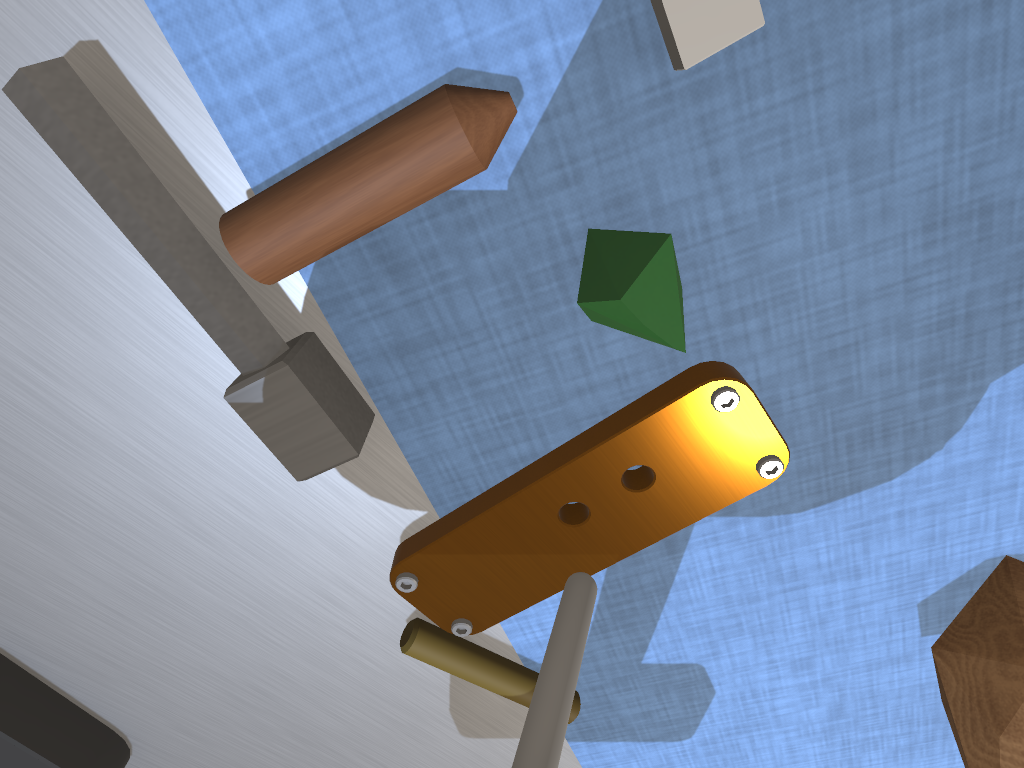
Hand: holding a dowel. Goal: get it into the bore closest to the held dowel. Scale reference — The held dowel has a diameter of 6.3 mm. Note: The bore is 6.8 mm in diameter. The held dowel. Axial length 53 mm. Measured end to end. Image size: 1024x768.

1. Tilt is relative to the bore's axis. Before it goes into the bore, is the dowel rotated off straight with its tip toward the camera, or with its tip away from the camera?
It's rotated with its tip away from the camera.
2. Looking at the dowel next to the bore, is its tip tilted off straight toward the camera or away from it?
Its tip is tilted off away from the camera.
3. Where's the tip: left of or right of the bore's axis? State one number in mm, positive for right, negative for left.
0
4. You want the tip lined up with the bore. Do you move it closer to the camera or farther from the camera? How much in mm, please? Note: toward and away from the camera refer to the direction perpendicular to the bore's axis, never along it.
0 mm
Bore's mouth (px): (574, 514)
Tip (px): (584, 577)
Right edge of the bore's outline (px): (589, 512)
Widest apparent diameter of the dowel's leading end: 15 px
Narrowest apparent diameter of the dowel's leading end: 10 px
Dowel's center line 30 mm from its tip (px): (545, 725)
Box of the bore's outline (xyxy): [559, 503, 589, 526]
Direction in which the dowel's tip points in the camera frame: [0.30, -0.45, 0.84]
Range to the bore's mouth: 12.8 cm
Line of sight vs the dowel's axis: 48 degrees
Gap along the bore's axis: 18 mm
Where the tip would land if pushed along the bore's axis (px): (574, 514)
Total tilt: 18 degrees
